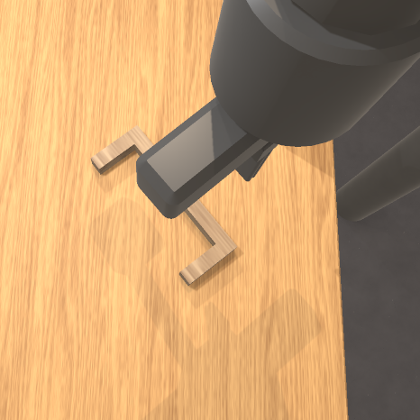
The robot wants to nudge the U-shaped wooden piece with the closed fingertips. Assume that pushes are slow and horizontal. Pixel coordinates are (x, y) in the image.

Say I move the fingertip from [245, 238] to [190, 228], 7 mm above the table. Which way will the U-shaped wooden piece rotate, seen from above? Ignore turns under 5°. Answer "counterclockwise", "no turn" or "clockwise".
clockwise
